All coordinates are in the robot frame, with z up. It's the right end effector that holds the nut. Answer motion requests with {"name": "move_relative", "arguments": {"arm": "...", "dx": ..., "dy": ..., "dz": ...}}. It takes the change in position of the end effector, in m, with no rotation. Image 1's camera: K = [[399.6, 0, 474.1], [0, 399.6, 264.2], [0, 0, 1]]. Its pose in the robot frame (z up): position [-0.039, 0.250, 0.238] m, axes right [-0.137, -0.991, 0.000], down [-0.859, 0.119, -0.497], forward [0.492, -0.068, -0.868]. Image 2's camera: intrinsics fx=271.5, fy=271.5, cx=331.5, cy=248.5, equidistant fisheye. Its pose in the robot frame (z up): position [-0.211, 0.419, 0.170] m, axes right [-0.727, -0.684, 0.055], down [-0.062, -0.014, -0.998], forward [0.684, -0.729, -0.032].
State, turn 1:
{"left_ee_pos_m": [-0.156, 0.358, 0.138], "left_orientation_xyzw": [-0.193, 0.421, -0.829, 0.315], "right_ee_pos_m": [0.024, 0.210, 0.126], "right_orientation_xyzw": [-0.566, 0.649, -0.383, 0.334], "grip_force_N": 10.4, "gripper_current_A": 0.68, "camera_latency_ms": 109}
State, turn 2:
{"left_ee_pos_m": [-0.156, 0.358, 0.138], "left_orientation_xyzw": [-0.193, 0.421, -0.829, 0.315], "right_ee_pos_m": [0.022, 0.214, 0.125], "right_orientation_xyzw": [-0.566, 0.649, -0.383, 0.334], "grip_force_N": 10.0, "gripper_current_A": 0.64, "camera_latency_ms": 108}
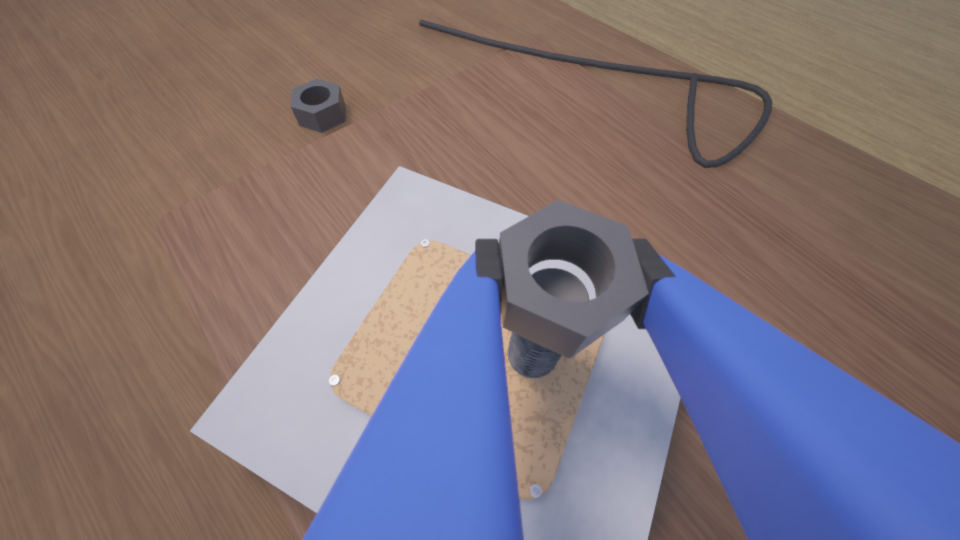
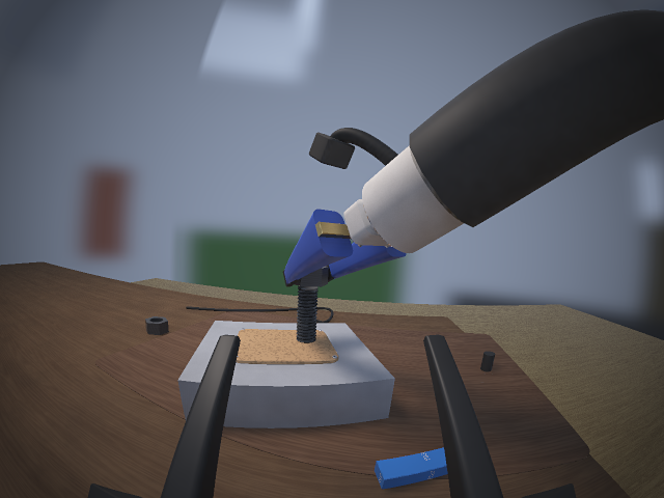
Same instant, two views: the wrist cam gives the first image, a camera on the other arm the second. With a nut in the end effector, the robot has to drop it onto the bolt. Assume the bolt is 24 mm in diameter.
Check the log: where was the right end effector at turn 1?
[0.024, 0.210, 0.126]
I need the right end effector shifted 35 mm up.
{"name": "move_relative", "arguments": {"arm": "right", "dx": 0.000, "dy": 0.000, "dz": 0.035}}
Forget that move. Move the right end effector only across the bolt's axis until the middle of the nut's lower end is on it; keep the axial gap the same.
{"name": "move_relative", "arguments": {"arm": "right", "dx": 0.000, "dy": 0.000, "dz": 0.000}}
